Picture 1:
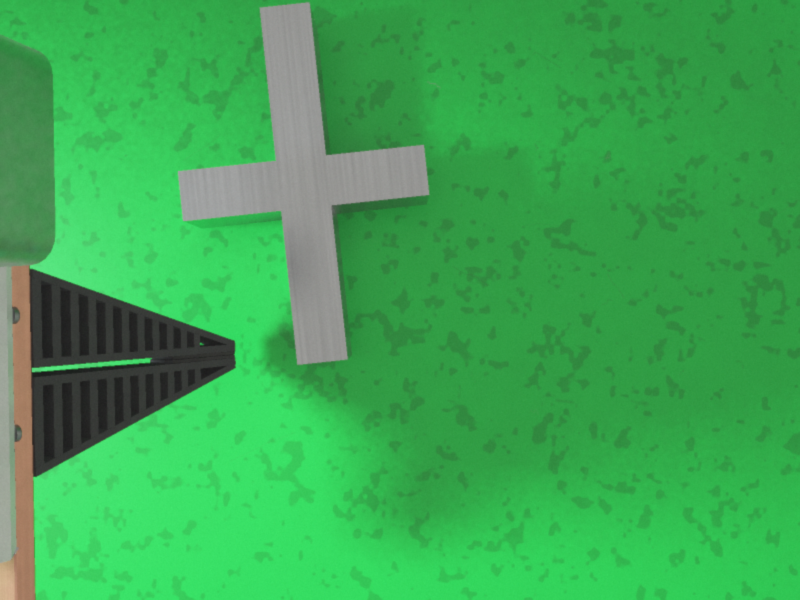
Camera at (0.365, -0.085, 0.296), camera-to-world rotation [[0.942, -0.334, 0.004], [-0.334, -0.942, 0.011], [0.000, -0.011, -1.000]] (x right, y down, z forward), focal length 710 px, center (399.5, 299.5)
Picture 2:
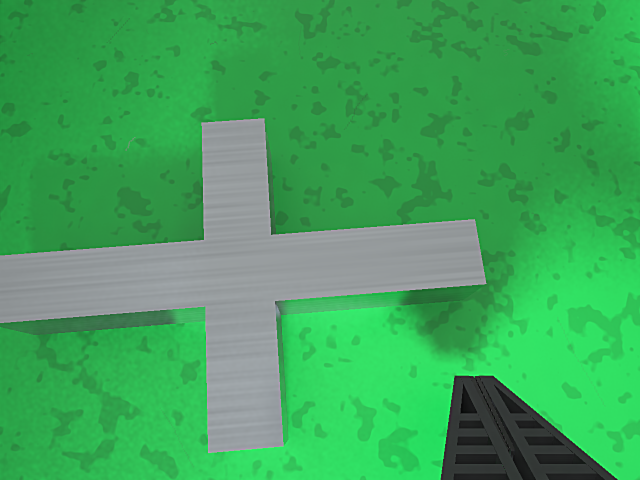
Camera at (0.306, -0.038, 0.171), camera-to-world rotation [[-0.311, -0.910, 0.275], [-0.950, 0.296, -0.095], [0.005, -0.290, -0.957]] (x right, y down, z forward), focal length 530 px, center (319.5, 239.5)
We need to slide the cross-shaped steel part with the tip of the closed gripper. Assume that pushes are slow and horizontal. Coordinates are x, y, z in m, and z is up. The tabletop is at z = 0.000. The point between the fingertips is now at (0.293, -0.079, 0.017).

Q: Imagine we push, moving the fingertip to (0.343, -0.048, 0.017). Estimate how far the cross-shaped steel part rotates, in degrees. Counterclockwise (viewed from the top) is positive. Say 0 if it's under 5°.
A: 15
